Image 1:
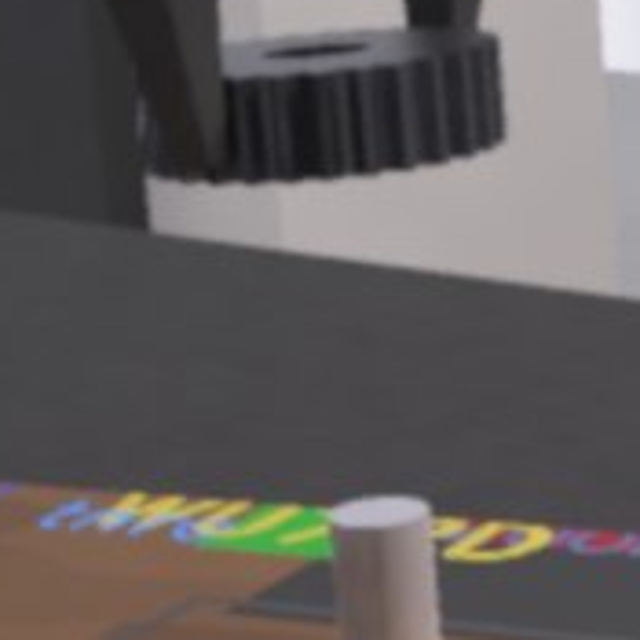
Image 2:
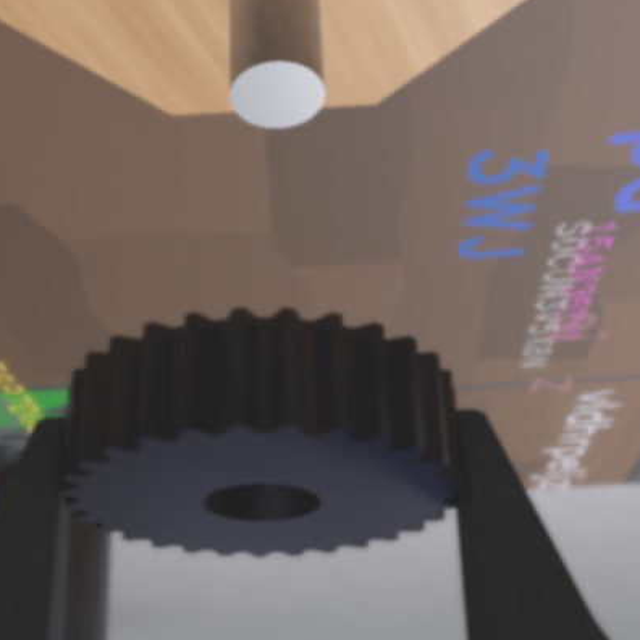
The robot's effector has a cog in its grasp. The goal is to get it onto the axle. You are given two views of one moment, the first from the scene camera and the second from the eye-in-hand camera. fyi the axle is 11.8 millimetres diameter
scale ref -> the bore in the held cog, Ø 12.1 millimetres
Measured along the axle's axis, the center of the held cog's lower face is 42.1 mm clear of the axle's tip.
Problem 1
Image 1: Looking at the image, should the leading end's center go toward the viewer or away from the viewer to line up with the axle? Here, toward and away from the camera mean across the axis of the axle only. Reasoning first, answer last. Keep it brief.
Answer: Image 1: leading end at (325, 153), axle at (378, 512)
Image 2: leading end at (261, 402), axle at (277, 96)
Let g be the gap along the axis, d the offset away from image 1's camera, and s the offset to the right in image 1
s ≈ -2.5 mm
In image 1 it looks 40.1 mm out along the axis: 0.96 g + 0.28 d = 40.1
In image 2 it looks -2.6 mm across the axis (right is positive): 0.8 d + 0.59 s = -2.6
Solving: g = 42.2 mm, d = -1.4 mm
=> away

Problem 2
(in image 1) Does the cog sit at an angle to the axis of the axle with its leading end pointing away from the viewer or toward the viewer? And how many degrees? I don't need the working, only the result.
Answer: 0°

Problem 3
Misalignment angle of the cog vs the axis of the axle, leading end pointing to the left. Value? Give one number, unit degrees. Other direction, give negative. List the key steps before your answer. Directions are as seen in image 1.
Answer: Leading end at (325, 153)
10 mm back along its center line: (316, 63)
If it were straight, that would be at (317, 62)
The difference has a component of 0.6 px to the left
At about 9.11 px/mm, that's 0.6 / 9.11 = 0.1 mm
Its tail end leans asin(0.1 / 10) = 1° that way, so its leading end points to the right
=> -1
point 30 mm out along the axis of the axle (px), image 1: (356, 256)
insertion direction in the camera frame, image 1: [0.08, 0.97, 0.23]
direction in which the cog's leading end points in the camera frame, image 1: [0.08, 0.97, 0.23]
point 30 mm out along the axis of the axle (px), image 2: (283, 307)
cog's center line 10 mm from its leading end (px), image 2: (261, 491)
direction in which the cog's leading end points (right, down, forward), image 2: [0.00, -0.92, 0.39]
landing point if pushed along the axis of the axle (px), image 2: (256, 90)
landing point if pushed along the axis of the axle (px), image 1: (357, 517)

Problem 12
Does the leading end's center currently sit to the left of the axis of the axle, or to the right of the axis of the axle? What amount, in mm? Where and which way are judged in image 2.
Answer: left, 2.6 mm

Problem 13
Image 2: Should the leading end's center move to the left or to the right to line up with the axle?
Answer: right
